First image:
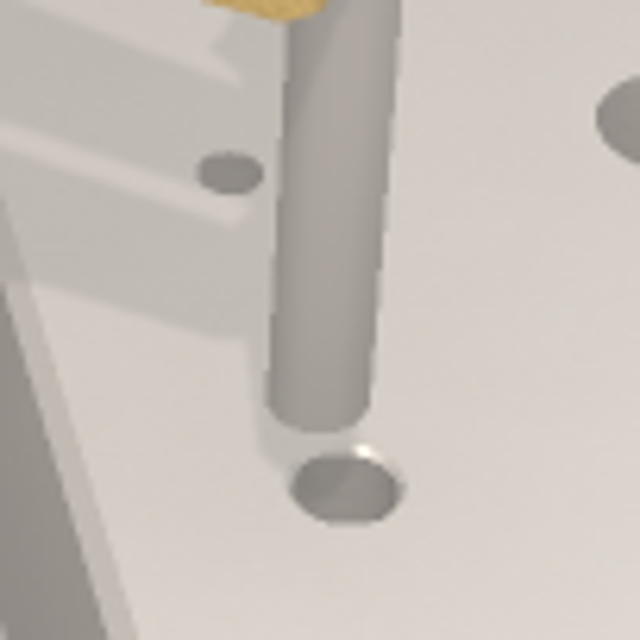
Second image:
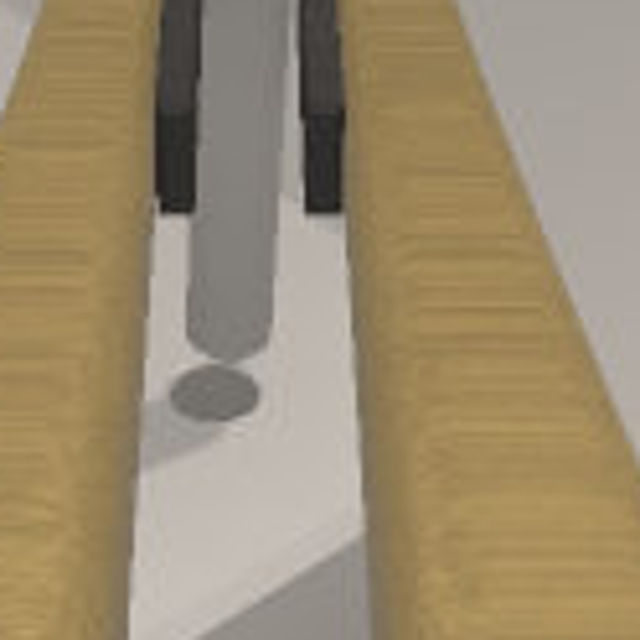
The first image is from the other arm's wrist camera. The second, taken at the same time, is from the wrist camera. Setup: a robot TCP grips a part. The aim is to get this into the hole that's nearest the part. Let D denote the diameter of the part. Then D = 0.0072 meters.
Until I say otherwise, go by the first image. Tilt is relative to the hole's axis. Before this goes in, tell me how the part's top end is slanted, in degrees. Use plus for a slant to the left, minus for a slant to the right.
+3°
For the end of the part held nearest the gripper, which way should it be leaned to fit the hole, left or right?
right
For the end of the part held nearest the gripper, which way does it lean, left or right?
left
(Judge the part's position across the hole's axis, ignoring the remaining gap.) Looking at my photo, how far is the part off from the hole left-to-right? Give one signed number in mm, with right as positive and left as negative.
-2.7 mm
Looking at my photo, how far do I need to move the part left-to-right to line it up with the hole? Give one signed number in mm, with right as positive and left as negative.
+2.7 mm
